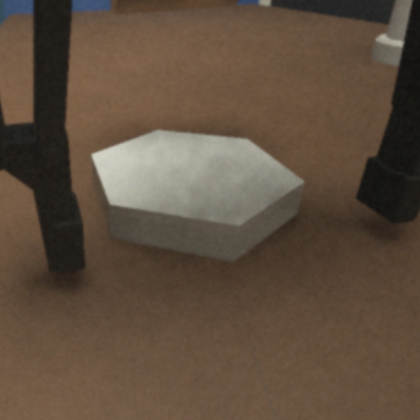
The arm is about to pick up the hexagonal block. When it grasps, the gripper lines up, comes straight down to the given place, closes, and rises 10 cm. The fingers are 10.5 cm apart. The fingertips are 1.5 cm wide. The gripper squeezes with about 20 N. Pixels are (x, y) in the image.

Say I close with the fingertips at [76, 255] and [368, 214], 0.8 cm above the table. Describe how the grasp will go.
It slips out as the fingers close.
